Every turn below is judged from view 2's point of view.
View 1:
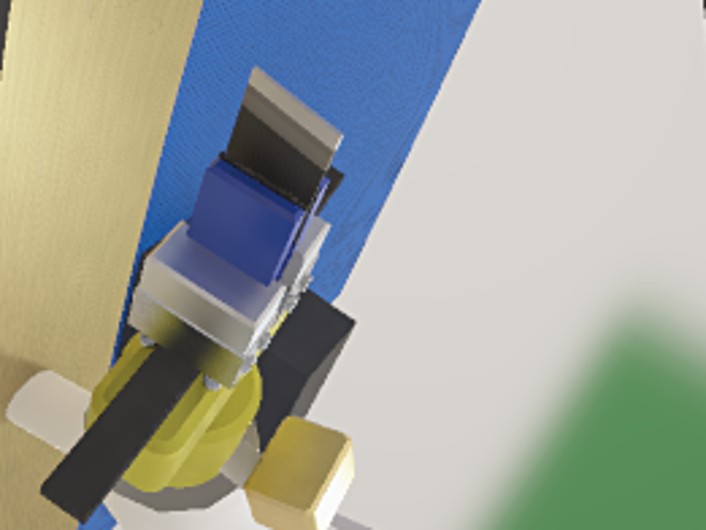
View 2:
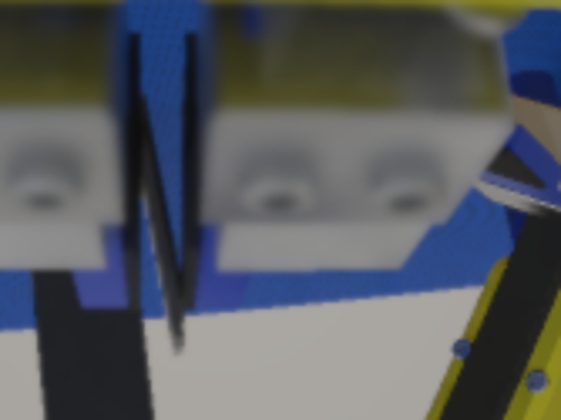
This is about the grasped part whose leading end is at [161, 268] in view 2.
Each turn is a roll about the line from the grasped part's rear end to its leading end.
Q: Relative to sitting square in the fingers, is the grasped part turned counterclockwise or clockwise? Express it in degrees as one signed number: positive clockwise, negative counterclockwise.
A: -11
